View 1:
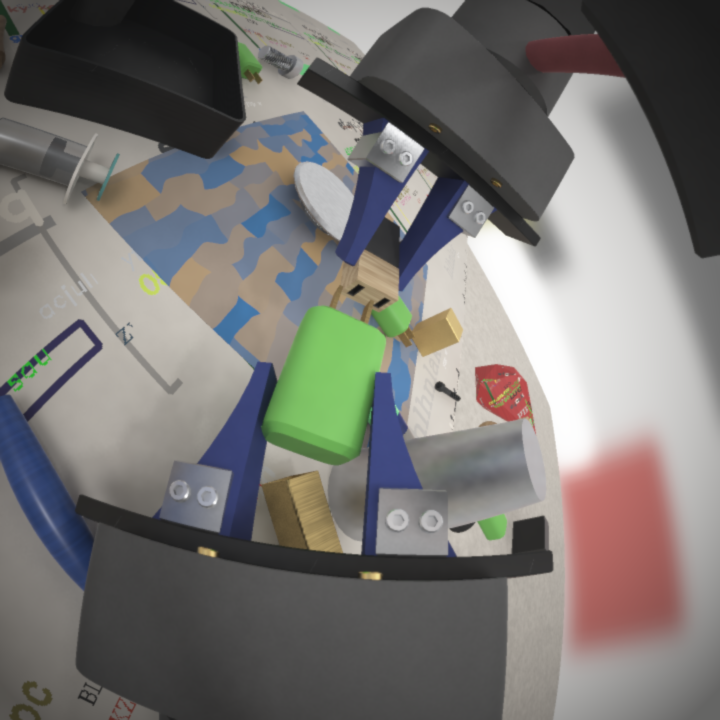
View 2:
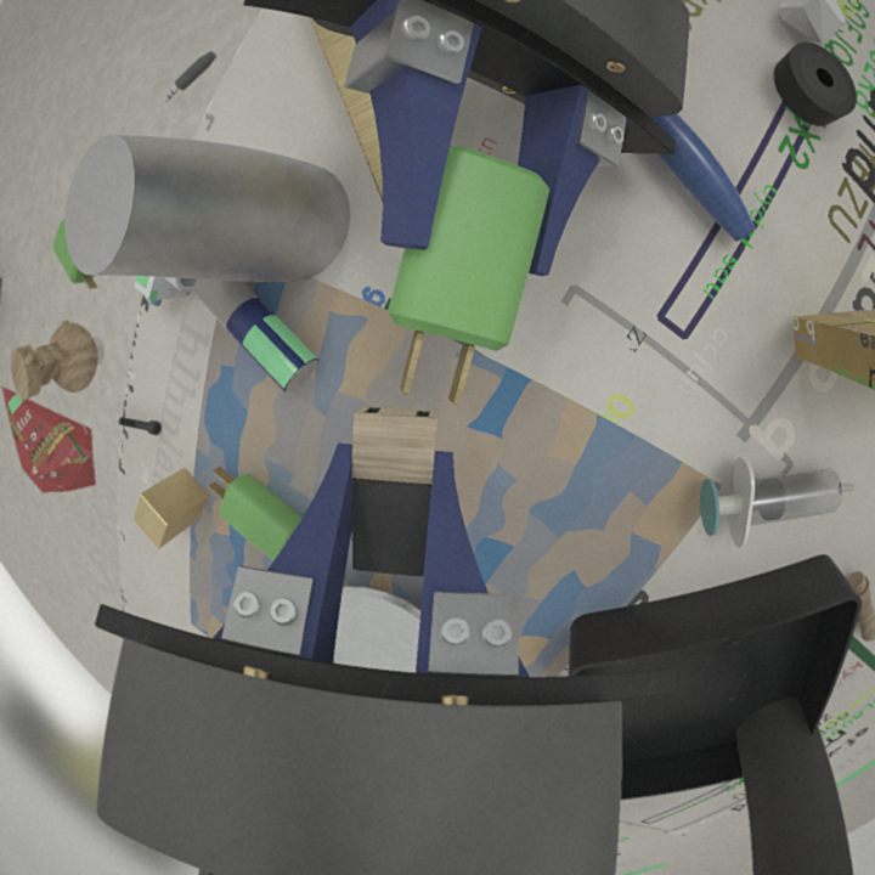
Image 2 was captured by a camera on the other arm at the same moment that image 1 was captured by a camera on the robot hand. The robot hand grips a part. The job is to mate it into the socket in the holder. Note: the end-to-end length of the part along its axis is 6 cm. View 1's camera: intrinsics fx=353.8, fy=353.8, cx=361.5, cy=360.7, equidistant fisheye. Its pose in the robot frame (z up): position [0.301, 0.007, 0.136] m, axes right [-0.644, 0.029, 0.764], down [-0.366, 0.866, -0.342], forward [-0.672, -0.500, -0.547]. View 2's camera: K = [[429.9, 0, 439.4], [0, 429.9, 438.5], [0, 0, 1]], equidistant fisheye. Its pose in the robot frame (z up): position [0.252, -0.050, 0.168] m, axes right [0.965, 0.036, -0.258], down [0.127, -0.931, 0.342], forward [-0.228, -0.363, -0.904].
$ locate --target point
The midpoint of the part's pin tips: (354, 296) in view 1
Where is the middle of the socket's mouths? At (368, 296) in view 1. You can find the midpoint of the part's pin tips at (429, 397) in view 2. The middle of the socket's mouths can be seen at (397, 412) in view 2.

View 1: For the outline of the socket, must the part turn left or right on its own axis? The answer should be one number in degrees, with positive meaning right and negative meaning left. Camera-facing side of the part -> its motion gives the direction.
13
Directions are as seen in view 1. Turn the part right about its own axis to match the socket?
yes
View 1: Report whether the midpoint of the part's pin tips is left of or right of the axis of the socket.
left
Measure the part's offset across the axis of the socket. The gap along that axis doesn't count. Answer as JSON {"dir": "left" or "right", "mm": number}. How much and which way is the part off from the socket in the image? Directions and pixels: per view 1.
{"dir": "left", "mm": 5.6}
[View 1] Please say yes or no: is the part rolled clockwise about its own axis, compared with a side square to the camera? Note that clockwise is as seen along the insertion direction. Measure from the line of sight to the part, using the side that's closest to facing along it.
yes
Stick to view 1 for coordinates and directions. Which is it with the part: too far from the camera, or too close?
Too close to the camera, 5.4 mm.
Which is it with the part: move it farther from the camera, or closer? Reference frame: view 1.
Move it farther from the camera, 5.4 mm.
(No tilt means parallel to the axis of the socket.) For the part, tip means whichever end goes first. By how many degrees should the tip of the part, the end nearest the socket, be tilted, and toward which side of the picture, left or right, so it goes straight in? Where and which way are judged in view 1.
9° to the left
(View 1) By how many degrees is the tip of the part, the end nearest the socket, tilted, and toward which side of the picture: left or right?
9° to the right
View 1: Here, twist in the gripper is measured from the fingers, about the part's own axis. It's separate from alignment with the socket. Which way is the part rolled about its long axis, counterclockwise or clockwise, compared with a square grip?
clockwise
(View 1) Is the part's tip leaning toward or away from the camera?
It's leaning away from the camera.
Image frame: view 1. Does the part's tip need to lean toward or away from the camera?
It needs to lean toward the camera.
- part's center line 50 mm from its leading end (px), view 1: (315, 420)
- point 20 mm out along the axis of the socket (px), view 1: (365, 341)
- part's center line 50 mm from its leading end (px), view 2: (480, 203)
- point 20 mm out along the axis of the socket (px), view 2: (402, 332)
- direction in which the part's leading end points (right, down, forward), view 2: [-0.25, 0.94, 0.23]
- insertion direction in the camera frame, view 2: [-0.07, 0.97, 0.23]
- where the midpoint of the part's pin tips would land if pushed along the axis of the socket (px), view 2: (427, 415)
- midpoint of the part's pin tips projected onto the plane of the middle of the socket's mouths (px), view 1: (355, 287)
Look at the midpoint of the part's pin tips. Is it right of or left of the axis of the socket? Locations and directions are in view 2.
right
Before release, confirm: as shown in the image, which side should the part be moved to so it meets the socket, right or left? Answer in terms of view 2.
Left
